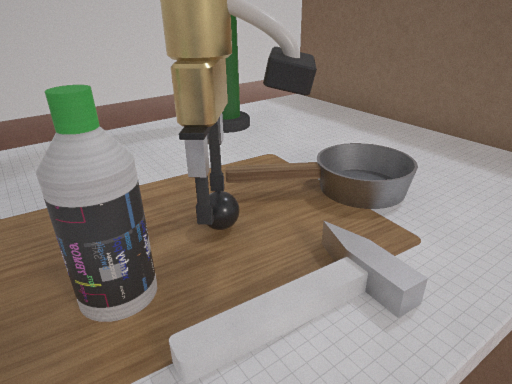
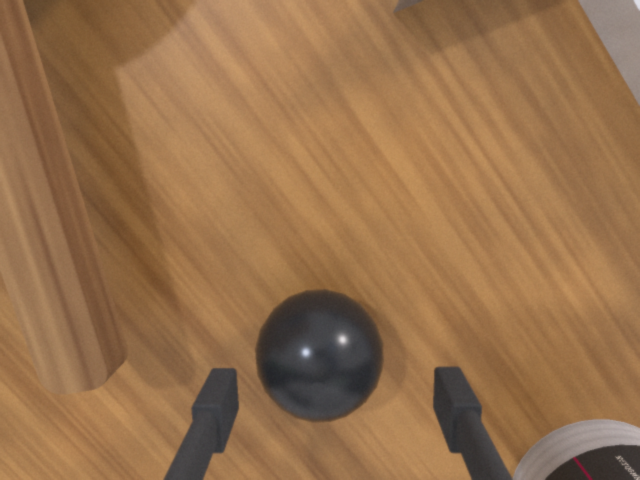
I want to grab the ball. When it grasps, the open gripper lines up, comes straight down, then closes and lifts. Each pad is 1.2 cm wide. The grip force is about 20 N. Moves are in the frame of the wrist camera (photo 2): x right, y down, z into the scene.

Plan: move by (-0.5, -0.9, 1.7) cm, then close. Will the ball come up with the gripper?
Yes

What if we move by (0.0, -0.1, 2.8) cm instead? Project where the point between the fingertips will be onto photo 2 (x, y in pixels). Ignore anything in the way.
(332, 360)

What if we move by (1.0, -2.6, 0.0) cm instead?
(365, 308)

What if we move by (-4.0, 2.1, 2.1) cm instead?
(223, 427)

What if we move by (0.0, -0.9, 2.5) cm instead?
(332, 341)

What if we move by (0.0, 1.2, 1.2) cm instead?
(333, 410)

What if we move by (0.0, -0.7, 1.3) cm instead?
(333, 354)
